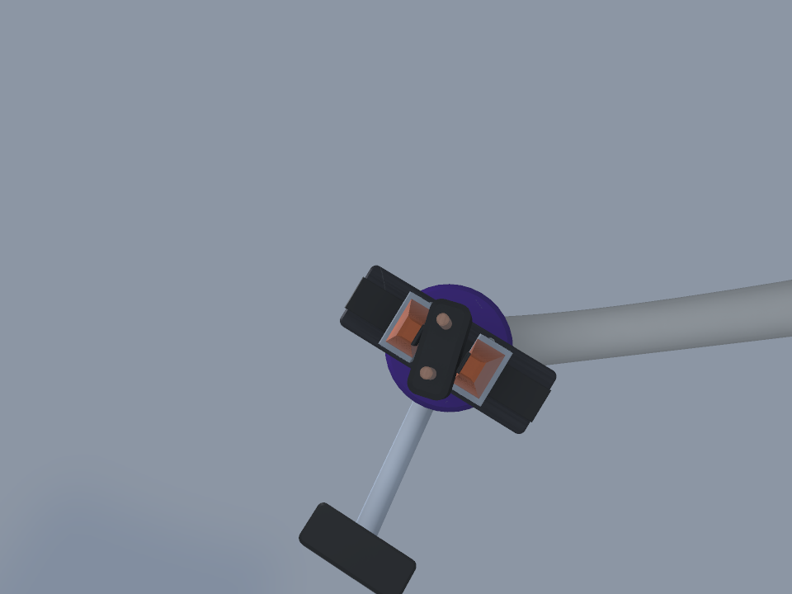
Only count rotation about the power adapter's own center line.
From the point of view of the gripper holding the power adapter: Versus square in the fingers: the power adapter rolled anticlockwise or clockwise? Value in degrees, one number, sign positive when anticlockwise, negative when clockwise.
-14

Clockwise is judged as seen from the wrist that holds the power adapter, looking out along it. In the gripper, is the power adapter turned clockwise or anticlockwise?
clockwise
